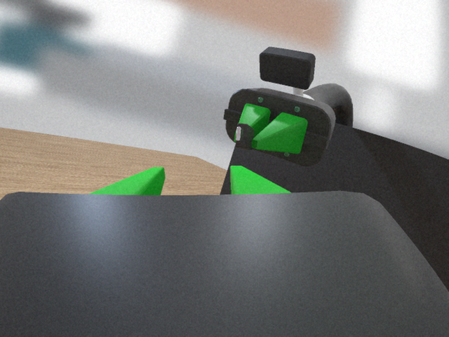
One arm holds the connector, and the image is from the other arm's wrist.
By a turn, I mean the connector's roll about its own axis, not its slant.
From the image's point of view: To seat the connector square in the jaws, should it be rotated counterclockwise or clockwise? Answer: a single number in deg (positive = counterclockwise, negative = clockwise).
-13

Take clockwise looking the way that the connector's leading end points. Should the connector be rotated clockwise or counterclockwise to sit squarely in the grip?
counterclockwise

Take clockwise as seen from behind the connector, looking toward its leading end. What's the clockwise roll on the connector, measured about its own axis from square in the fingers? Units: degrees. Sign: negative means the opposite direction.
13

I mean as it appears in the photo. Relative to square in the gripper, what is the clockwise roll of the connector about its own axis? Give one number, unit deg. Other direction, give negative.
-13
